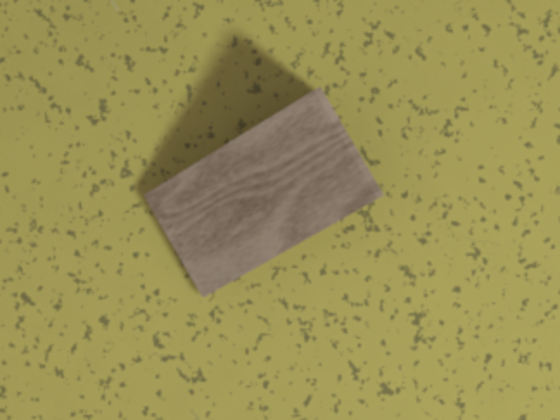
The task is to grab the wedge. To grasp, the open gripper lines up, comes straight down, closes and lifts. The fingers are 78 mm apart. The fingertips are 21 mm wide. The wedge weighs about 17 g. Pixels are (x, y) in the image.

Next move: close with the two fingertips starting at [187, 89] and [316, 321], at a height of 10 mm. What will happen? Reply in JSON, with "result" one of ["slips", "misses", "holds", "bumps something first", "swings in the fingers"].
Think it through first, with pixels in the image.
Way in: clear.
The fingers overlap it by 5 mm from their tips.
Width at the pads: 35 mm
Once gripped, the pads press on it head-on.
Weight: about 17 g
Center of mass: [283, 181], 8 mm horizontally from the middle of where it's gripped
The pads can hold that.
Answer: {"result": "holds"}
